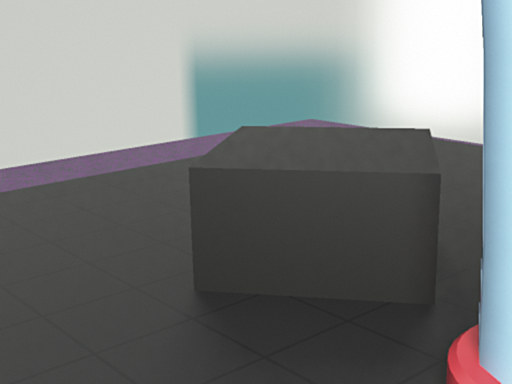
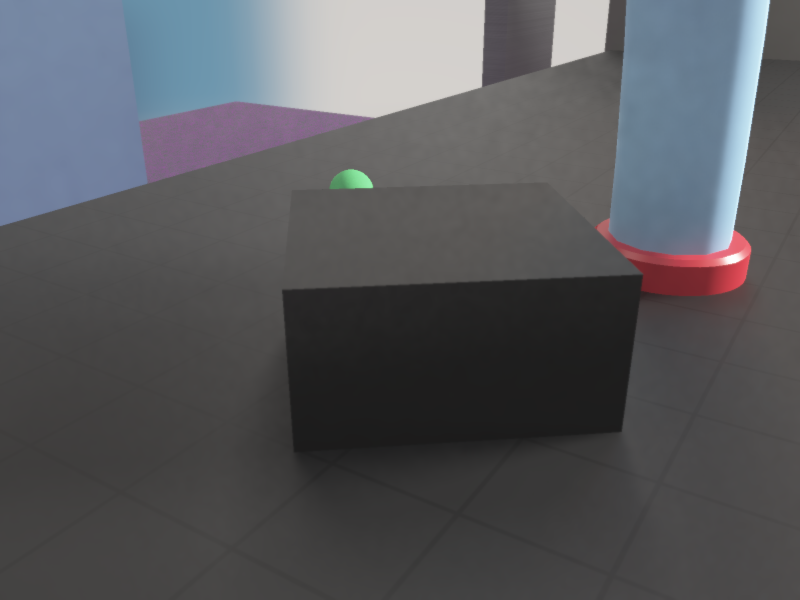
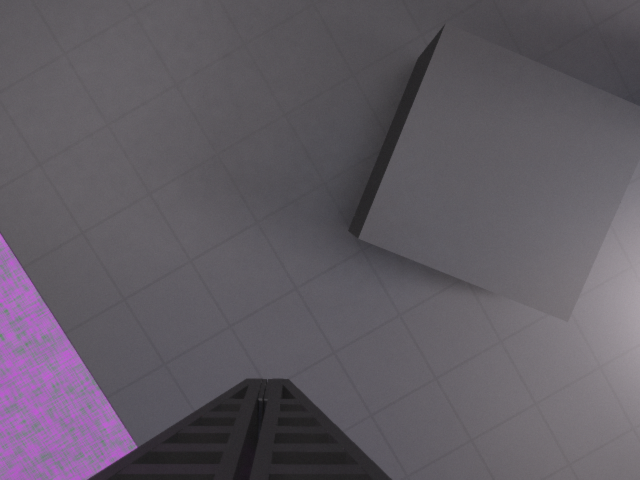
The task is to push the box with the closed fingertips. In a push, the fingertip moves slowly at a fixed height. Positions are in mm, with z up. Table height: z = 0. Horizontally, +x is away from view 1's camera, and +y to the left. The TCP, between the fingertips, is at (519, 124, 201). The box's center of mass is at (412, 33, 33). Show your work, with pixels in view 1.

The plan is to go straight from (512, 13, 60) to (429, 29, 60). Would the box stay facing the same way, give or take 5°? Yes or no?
Center of mass: (323, 201)
Path: (338, 127) to (326, 151)
The line of the push goes through the center of mass.
That leaves almost no lever to turn it.
Answer: Yes
